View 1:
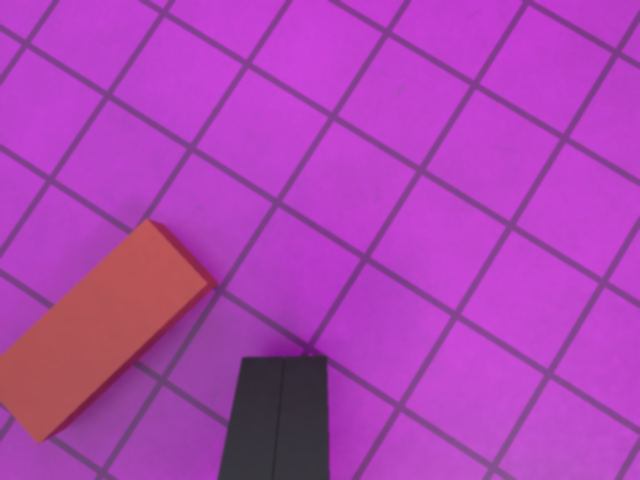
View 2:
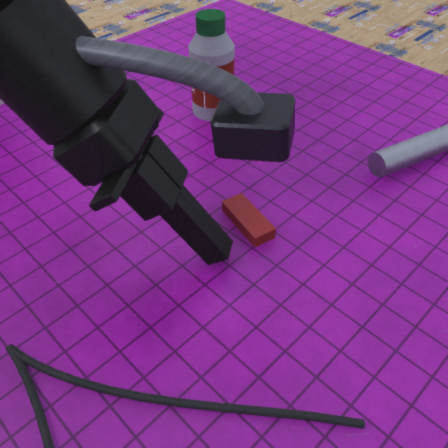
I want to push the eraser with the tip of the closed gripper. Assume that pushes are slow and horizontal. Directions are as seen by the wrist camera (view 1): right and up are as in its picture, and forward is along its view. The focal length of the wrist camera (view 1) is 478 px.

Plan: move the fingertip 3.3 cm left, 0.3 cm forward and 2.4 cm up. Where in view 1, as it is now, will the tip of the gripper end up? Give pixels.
(144, 276)

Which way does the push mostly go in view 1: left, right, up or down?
left

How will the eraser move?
It slides, and turns counterclockwise by about 35° (seen from above).
